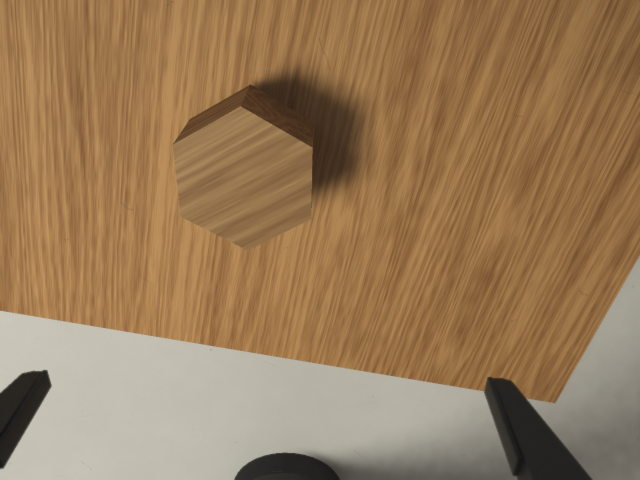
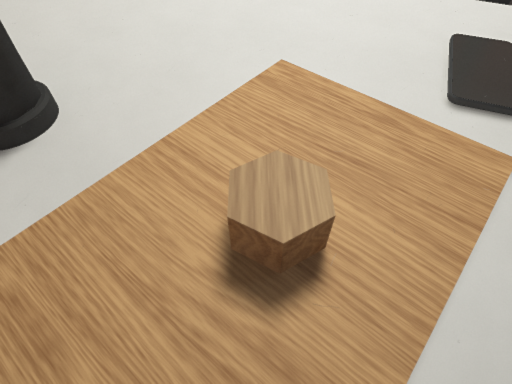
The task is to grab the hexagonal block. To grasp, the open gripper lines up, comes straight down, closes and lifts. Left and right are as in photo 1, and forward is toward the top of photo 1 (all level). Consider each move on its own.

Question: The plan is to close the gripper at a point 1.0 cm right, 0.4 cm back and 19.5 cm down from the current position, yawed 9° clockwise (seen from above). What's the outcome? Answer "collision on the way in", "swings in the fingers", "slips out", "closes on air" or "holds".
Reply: collision on the way in

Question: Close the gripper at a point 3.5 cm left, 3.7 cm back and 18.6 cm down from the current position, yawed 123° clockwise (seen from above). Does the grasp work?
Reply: Yes.

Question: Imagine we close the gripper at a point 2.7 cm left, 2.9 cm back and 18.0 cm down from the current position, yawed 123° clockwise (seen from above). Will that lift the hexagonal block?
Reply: Yes

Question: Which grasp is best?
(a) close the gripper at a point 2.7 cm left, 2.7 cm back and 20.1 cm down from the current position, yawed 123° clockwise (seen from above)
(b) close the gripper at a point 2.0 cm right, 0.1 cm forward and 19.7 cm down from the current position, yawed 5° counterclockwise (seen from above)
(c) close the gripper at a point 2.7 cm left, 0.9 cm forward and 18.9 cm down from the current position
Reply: (a)

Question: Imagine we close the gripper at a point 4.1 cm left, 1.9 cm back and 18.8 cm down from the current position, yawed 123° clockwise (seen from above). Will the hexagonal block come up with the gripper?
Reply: Yes

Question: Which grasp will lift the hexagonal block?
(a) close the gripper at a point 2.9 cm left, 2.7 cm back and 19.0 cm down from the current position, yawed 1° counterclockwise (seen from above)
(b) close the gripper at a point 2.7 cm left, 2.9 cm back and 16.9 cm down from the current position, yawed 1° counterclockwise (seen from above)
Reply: (a)

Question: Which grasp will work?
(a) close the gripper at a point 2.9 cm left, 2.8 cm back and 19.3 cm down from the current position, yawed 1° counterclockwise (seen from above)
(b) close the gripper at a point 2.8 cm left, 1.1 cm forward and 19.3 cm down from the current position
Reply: (a)
